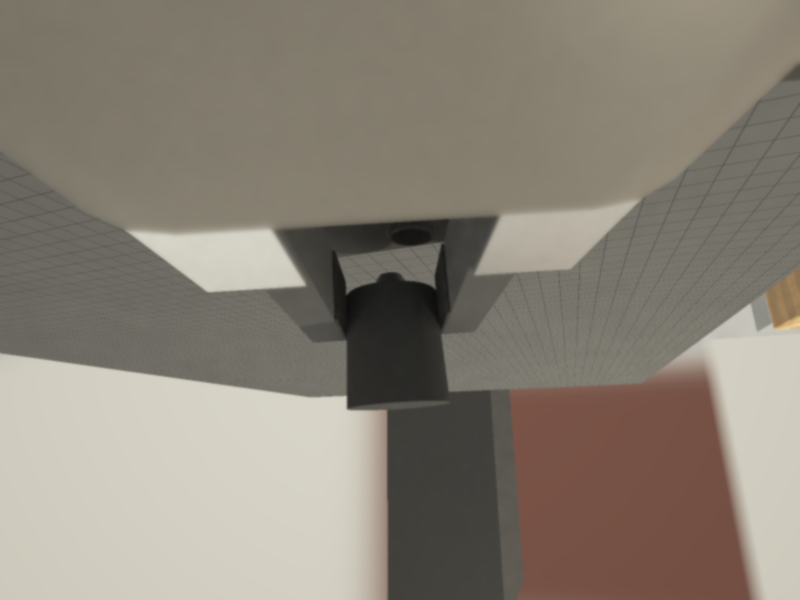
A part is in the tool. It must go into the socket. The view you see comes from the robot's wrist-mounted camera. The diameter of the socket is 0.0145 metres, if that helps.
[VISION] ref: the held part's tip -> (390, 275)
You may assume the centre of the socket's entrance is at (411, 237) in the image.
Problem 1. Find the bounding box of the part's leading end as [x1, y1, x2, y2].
[378, 271, 401, 279]
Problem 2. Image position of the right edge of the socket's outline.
(431, 237)
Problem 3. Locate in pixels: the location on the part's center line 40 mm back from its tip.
(396, 381)
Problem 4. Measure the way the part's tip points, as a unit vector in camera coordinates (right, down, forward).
[-0.07, -0.96, 0.28]
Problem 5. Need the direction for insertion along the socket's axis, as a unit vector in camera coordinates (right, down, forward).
[-0.01, -0.96, 0.28]
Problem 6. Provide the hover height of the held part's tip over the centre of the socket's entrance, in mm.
9.8 mm
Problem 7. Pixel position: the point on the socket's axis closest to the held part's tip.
(412, 262)
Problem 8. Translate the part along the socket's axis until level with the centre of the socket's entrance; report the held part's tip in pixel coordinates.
(389, 251)
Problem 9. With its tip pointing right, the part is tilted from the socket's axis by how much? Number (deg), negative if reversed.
-3
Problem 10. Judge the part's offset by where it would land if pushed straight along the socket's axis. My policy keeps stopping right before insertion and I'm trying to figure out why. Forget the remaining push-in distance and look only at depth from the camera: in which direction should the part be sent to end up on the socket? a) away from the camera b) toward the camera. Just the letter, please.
b
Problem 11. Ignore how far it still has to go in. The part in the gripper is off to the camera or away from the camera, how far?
Away from the camera, 13.4 mm.
